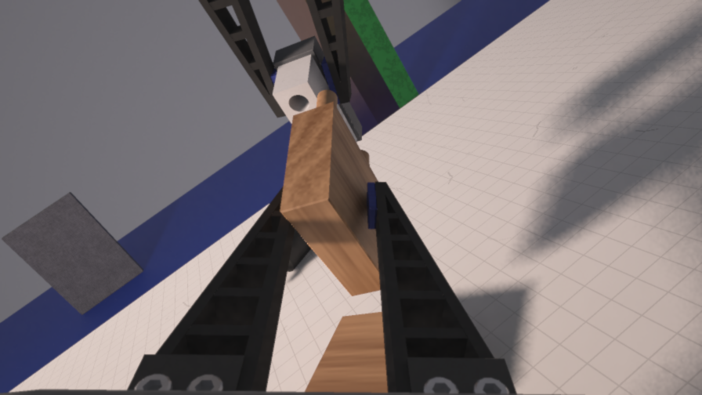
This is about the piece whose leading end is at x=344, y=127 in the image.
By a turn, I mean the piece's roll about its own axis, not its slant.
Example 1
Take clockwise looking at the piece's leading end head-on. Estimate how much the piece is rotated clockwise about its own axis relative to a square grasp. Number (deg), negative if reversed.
24.5
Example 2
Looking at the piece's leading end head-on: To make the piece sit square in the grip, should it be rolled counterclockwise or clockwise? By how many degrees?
Counterclockwise, 24.5 degrees
